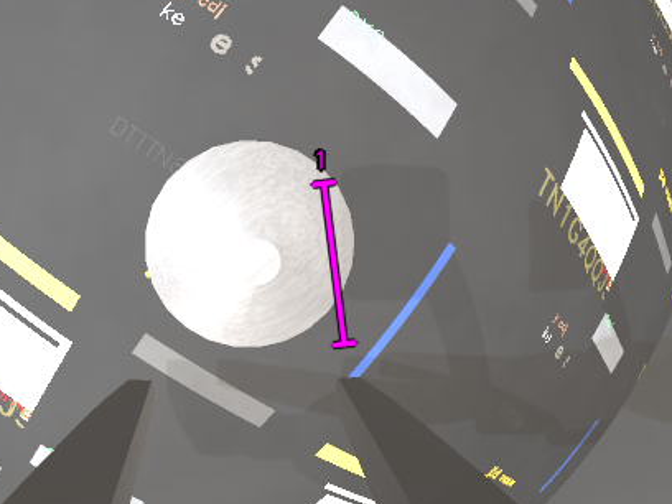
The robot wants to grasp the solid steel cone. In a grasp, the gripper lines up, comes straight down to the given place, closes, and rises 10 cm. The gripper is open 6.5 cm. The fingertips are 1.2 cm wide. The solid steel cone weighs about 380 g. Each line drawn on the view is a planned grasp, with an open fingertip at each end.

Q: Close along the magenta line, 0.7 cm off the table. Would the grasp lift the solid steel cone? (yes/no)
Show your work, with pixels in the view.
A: Open fingertips: (323, 183) and (344, 343)
Way in: clear.
The fingers overlap it by 0.4 cm from their tips.
They meet a corner or a slope.
That's too steep for friction to hold.
Answer: no
